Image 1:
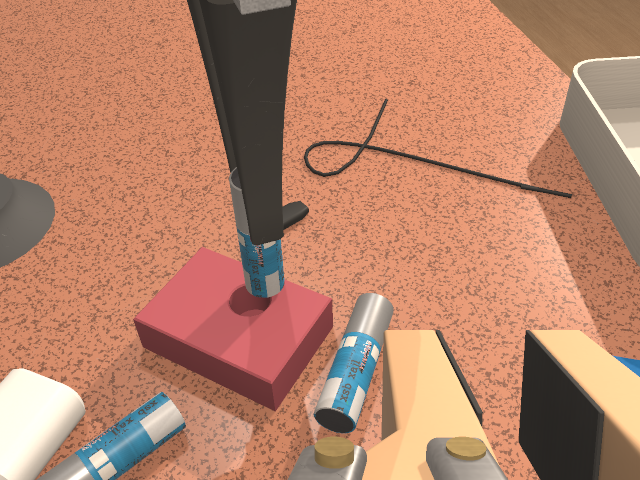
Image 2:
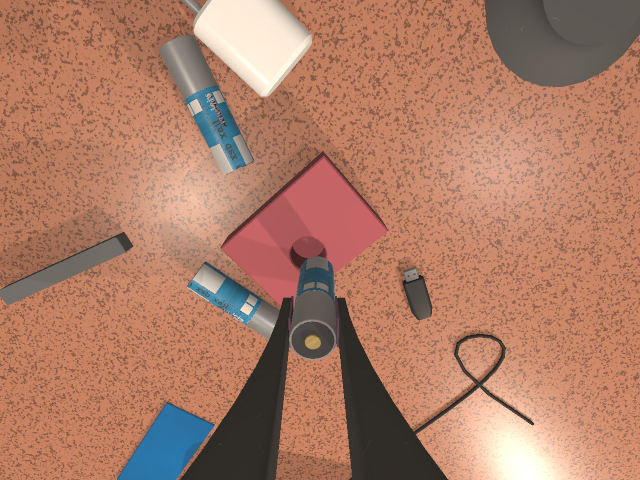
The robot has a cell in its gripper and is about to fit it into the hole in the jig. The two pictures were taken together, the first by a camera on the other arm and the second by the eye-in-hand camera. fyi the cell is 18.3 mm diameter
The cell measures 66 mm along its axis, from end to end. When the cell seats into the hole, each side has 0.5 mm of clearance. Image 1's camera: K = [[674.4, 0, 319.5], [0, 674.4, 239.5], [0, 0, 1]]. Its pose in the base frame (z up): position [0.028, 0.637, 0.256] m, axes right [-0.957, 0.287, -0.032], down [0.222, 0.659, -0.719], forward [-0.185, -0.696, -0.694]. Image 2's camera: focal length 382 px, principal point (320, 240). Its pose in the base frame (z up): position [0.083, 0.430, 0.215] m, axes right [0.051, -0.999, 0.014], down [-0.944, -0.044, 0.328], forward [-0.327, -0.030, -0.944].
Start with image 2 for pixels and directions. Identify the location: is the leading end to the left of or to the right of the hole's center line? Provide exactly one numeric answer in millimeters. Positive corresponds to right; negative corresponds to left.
4.8
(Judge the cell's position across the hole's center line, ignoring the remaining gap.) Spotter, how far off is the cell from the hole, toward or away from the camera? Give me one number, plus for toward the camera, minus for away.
-8.9 mm
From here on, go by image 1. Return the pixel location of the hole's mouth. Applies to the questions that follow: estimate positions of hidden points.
(249, 299)
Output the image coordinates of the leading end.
(265, 283)
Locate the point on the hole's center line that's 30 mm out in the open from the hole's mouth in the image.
(242, 253)
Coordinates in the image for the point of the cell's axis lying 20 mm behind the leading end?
(261, 253)
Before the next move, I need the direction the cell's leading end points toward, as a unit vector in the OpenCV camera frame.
[0.02, 0.70, 0.71]
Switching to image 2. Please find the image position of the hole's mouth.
(308, 254)
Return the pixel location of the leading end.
(316, 271)
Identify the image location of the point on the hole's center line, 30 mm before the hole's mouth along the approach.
(307, 277)
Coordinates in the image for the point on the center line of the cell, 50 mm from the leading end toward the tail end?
(314, 320)
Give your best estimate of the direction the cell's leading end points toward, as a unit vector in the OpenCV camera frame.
[0.02, -0.33, 0.94]
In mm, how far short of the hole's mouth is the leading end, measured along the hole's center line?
2.6 mm
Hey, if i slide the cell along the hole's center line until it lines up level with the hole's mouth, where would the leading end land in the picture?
(316, 269)
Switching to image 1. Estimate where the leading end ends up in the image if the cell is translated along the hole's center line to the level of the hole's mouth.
(265, 286)
